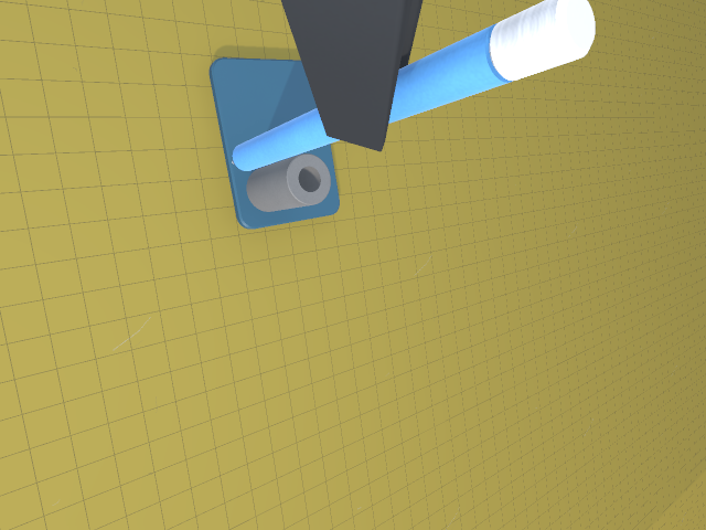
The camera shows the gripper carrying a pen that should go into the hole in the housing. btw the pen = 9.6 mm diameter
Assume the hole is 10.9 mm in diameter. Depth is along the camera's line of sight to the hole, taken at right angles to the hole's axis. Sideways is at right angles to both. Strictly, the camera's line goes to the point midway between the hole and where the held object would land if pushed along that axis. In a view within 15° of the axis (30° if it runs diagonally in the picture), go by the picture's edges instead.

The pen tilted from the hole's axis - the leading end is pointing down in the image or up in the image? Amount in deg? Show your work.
Leading end at (233, 162)
50 mm back along its center line: (298, 136)
If it were straight, that would be at (299, 135)
The difference has a component of 0.0 px up in the image
At about 3.65 px/mm, that's 0.0 / 3.65 = 0.0 mm
Its rear end leans asin(0.0 / 50) = 0° that way
So: 0 degrees

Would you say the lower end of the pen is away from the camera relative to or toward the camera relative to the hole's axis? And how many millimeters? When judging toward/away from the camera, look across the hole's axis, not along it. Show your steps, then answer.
Leading end at (233, 162), hole at (309, 179)
Gap along the axis ≈ 6.0 mm
Pushed straight in, it lands at (227, 164)
Its miss has a component of 73.7 px toward the camera
Scale that way ≈ 2.23 px/mm
Offset = 73.7 / 2.23 = 33.0 mm
So: 33.0 mm toward

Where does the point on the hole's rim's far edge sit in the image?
(320, 175)

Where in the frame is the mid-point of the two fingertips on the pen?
(364, 117)

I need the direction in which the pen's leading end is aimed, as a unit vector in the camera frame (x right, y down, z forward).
[-0.57, -0.02, 0.82]

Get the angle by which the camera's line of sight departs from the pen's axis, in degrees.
23
